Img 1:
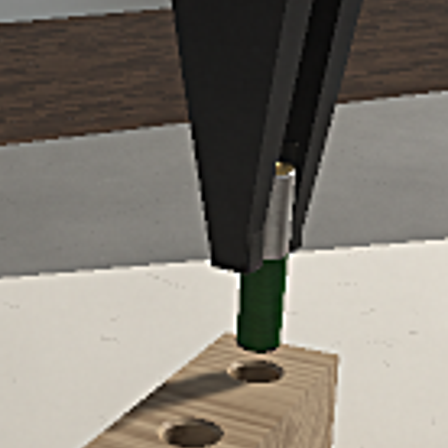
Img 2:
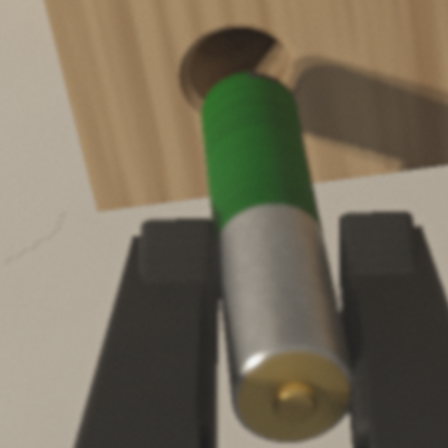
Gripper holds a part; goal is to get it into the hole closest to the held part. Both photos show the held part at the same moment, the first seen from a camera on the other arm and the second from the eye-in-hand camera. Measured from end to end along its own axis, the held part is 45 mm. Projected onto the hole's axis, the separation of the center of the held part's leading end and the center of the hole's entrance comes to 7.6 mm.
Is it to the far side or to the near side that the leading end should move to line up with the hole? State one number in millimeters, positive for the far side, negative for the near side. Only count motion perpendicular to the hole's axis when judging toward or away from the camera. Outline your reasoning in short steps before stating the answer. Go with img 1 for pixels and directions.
Img 1: leading end at (257, 343), hole at (255, 371)
Img 2: leading end at (249, 112), hole at (240, 76)
Let g be the gap along the axis, d the offset away from img 1's camera, and s the offset to the right in img 1
s ≈ 0.2 mm
In img 1 it looks 6.5 mm out along the axis: 0.91 g + 0.41 d = 6.5
In img 2 it looks 0.8 mm across the axis (right is positive): -0.87 d - 0.5 s = 0.8
Solving: g = 7.6 mm, d = -1.0 mm
So: +1.0
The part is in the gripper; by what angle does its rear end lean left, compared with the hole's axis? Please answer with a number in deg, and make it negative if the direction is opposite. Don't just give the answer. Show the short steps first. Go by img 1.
Leading end at (257, 343)
30 mm back along its center line: (267, 226)
If it were straight, that would be at (264, 222)
The difference has a component of 3.0 px right
At about 4.46 px/mm, that's 3.0 / 4.46 = 0.7 mm
Its rear end leans asin(0.7 / 30) = 1° that way, so its leading end points left
So: -1
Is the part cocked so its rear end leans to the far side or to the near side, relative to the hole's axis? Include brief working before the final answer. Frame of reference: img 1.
If it were straight, the part would be seen about 68° from end-on
It's seen about 62° from end-on
Its rear end leans 68 - 62 = 6° to the near side, so its leading end points to the far side
So: near side
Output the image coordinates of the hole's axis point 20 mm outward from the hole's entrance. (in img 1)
(259, 293)
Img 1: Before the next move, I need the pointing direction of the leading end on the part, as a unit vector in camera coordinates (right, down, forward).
[-0.01, 0.90, 0.43]
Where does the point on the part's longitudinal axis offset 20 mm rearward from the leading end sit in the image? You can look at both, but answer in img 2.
(266, 224)
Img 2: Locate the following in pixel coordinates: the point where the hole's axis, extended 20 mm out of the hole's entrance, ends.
(241, 192)
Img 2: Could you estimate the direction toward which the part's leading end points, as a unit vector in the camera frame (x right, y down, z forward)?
[-0.10, -0.39, 0.92]
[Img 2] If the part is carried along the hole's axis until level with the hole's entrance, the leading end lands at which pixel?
(248, 70)
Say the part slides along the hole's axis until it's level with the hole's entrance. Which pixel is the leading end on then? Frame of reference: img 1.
(256, 373)
